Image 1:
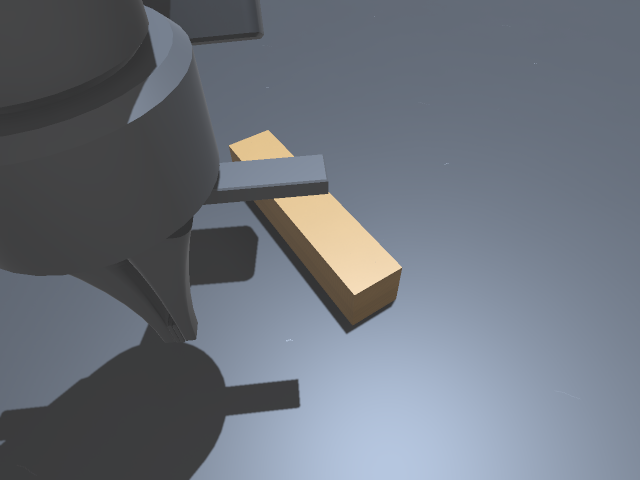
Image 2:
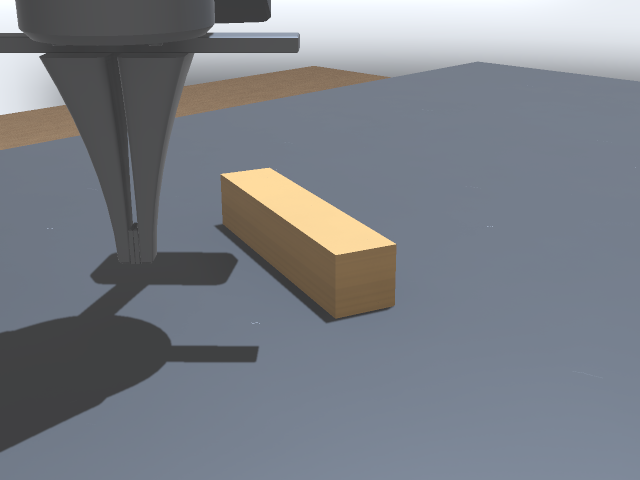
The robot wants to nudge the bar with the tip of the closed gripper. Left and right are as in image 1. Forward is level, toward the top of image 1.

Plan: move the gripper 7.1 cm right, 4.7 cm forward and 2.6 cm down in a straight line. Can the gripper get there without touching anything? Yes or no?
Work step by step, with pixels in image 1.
Path of the gripper's tip: (182, 333) to (337, 278)
Height above the table: 3.1 cm to 0.6 cm
After 7.1 cm, a finger hits the bar at (324, 258).
Answer: No
